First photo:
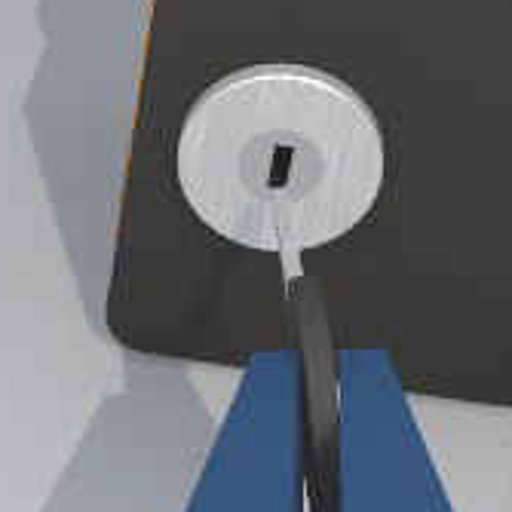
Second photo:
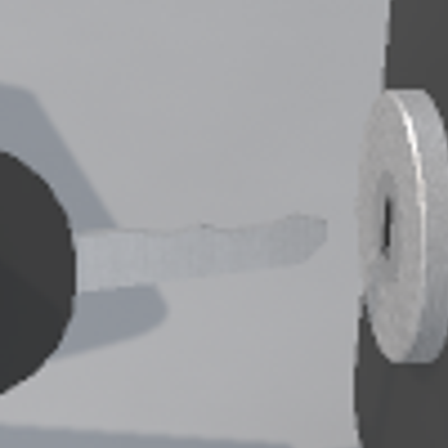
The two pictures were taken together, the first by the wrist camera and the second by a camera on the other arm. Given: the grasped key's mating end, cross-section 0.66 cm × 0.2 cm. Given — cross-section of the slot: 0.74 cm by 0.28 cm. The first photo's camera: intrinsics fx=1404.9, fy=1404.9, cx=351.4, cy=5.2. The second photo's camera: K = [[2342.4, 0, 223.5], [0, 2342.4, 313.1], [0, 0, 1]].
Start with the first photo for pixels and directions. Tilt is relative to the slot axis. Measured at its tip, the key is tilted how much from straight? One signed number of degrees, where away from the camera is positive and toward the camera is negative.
-2°

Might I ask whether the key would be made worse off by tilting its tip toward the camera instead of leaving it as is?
Yes

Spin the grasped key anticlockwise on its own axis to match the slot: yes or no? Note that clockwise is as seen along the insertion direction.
no

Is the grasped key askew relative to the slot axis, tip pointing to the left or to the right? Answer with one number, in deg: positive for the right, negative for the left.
-7

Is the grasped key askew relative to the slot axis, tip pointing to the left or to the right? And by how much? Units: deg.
7° left
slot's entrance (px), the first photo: [280, 167]
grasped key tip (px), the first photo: [279, 193]
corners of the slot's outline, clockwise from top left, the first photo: [275, 144], [294, 147], [285, 189], [266, 186]
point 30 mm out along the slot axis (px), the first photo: [273, 292]
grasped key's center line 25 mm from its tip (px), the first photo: [298, 307]
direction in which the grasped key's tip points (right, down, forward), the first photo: [-0.14, -0.46, 0.88]
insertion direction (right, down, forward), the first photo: [-0.02, -0.42, 0.91]
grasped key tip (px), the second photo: [324, 229]
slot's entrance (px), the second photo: [387, 227]
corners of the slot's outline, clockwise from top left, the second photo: [387, 191], [393, 204], [387, 262], [381, 249]
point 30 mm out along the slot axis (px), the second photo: [117, 237]
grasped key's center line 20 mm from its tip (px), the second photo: [148, 251]
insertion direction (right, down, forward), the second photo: [0.98, -0.04, 0.17]
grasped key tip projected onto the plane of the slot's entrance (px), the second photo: [387, 227]
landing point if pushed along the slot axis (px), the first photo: [280, 167]
